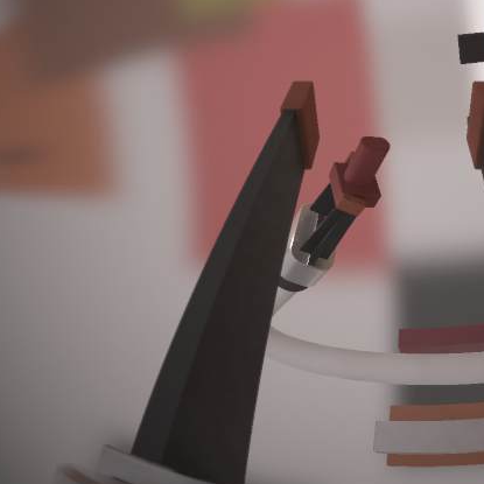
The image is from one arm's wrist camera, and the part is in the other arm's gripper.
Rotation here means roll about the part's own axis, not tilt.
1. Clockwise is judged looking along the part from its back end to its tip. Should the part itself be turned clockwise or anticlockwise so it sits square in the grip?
anticlockwise

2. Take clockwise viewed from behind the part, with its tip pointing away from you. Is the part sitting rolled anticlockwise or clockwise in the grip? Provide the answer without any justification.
clockwise

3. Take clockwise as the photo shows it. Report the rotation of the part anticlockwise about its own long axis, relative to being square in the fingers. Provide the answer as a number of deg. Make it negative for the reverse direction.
+20.7
